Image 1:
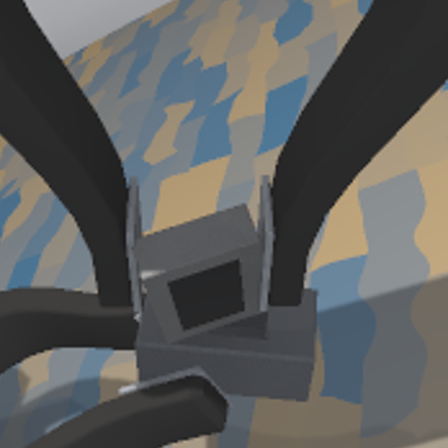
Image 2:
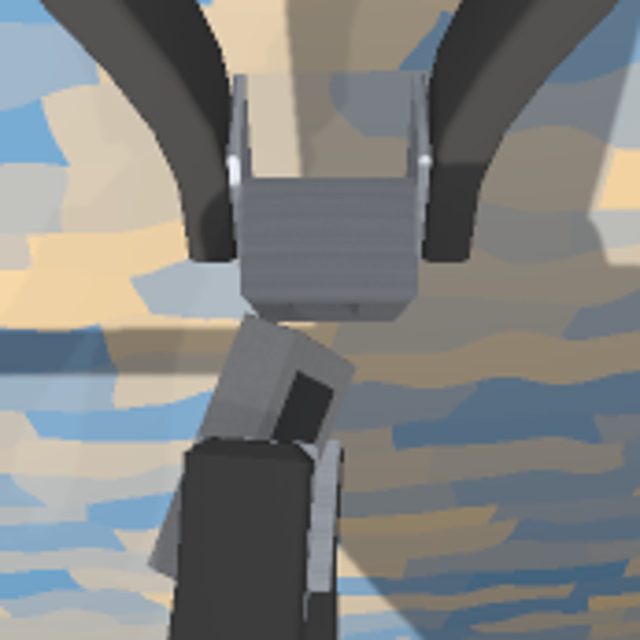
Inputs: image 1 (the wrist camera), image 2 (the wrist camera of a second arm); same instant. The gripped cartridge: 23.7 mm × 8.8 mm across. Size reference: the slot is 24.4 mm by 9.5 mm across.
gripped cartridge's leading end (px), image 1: (209, 311)
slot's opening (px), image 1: (216, 317)
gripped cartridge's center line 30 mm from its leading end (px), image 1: (198, 258)
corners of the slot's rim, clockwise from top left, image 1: (169, 298), (268, 307), (265, 336), (163, 327)
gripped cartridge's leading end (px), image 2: (303, 340)
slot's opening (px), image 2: (320, 310)
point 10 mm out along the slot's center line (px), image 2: (320, 377)
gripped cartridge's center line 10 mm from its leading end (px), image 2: (279, 402)
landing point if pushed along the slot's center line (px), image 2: (303, 310)
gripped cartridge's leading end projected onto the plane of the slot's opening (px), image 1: (209, 324)
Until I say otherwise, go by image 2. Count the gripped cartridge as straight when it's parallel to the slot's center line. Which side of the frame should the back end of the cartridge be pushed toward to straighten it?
Right
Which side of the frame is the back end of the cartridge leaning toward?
Left
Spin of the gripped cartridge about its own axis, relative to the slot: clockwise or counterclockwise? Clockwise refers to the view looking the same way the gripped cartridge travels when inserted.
counterclockwise
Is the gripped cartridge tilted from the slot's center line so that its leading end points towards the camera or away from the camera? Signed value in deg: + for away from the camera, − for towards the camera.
3
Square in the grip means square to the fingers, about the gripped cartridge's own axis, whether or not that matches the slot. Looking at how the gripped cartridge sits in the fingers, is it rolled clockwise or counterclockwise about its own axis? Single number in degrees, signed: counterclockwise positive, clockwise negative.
17
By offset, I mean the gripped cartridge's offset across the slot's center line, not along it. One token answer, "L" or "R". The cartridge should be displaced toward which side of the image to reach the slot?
R
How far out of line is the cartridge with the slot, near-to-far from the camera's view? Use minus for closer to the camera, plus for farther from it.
-1.5 mm
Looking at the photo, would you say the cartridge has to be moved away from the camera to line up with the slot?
Yes
